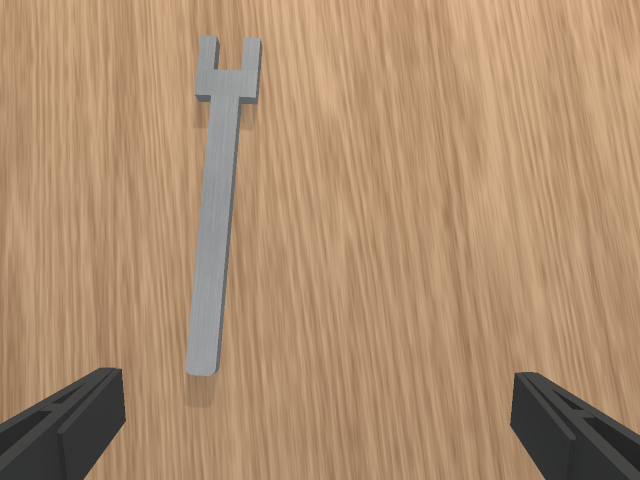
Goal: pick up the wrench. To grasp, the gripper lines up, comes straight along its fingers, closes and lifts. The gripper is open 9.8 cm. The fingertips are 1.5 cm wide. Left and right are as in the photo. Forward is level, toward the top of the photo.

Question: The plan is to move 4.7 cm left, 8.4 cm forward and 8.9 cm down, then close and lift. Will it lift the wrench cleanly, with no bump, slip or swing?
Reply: Yes
